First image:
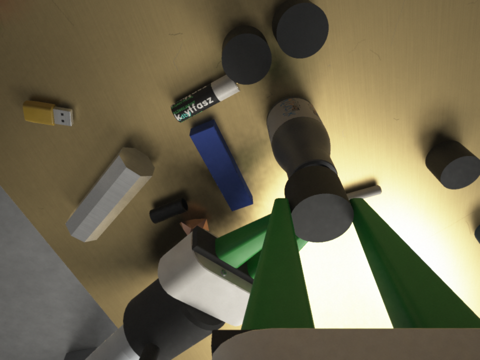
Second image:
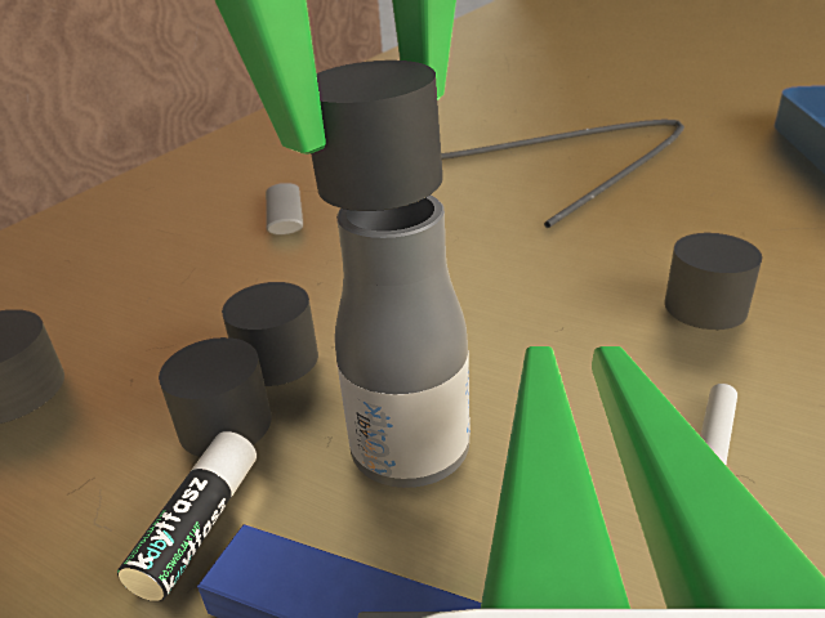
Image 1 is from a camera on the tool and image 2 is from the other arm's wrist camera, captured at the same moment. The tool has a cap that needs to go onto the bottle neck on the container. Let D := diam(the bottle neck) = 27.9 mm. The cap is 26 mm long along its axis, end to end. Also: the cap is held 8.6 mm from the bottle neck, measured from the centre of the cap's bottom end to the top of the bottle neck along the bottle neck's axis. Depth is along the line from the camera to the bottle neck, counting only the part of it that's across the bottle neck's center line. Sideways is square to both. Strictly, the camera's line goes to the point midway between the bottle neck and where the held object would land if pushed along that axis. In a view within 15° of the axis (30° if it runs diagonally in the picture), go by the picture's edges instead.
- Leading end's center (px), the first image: (312, 189)
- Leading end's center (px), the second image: (380, 182)
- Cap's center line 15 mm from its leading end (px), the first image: (317, 206)
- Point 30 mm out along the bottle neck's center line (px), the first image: (326, 214)
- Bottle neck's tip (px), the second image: (390, 210)
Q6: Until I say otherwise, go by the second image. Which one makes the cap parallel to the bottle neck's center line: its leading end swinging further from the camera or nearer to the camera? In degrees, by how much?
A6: 1° nearer
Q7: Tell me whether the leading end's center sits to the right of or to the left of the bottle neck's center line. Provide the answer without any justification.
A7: Left
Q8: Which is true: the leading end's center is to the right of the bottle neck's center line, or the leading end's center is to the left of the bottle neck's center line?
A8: Left
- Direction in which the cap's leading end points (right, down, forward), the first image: [0.00, -0.55, 0.83]
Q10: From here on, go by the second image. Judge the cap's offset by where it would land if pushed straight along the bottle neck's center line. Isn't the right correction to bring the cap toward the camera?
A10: No
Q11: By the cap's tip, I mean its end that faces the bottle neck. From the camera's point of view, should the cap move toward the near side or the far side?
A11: Toward the far side.
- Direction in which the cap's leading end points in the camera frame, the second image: [0.09, 0.82, 0.57]
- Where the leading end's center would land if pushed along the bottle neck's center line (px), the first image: (309, 180)
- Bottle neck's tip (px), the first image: (313, 180)
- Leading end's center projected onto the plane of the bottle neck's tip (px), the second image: (383, 214)
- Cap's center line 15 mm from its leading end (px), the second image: (373, 124)
